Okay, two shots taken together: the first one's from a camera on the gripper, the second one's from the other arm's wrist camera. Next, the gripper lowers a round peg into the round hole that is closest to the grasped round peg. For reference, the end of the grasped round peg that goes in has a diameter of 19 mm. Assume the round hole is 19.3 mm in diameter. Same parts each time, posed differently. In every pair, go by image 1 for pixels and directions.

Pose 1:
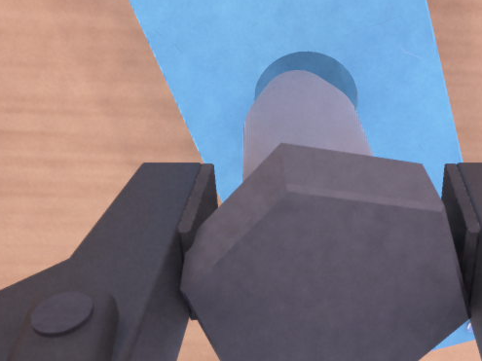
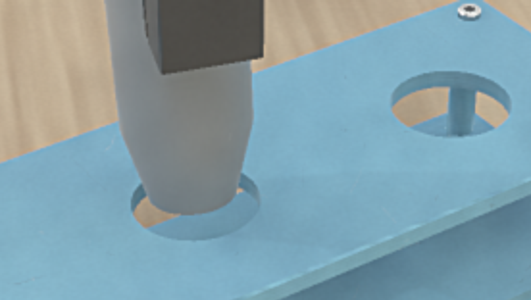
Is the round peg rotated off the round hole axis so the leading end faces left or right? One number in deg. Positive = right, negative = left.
-4.2
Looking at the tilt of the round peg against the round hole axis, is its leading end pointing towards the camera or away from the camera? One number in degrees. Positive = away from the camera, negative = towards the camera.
0.0
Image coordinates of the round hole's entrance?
[306, 100]
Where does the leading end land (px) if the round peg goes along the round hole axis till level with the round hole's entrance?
[296, 97]
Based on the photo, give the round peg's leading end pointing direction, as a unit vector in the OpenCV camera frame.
[-0.12, -0.45, 0.89]

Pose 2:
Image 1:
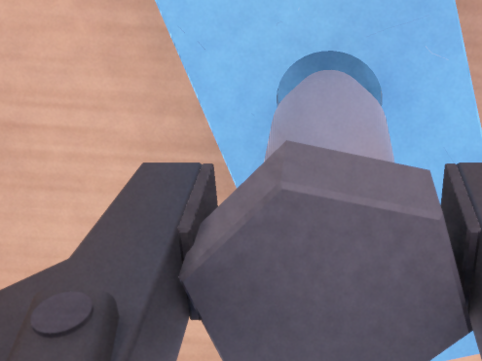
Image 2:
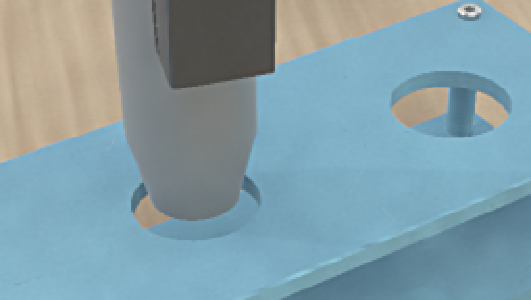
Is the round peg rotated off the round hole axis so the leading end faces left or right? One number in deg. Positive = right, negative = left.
0.0
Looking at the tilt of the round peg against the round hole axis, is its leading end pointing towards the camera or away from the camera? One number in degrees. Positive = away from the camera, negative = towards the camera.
0.0
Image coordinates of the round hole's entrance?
[329, 101]
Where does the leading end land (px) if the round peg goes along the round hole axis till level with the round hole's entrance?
[329, 101]
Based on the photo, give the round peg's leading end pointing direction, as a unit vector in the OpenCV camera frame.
[0.00, -0.45, 0.89]

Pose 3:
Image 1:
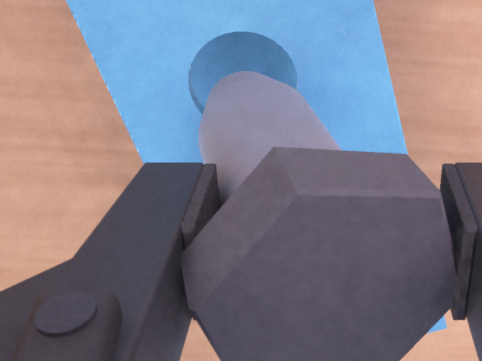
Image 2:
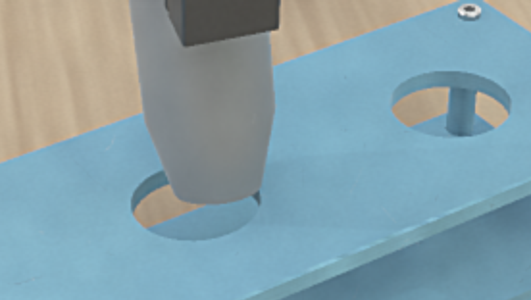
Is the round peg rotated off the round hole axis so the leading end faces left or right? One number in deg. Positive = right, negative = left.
-13.7
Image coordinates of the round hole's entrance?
[243, 83]
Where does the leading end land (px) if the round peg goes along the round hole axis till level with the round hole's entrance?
[244, 101]
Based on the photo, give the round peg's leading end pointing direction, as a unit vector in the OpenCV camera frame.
[-0.32, -0.44, 0.84]
